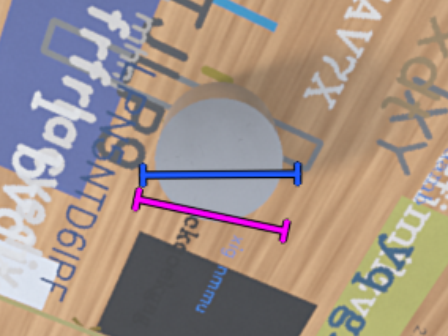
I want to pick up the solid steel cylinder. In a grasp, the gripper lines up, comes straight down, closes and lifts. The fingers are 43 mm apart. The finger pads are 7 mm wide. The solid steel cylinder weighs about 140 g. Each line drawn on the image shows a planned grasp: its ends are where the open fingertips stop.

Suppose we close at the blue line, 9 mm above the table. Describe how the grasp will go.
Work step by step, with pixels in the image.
Open fingertips: [142, 175] and [297, 173]
Way in: clear.
The fingers overlap it by 12 mm from their tips.
Width at the pads: 31 mm
Once gripped, the pads press on it about 10° from head-on.
Weight: about 140 g
Center of mass: [218, 150], 7 mm horizontally from the middle of where it's gripped
The pads can hold that.
Answer: It's held firmly, and lifts cleanly.
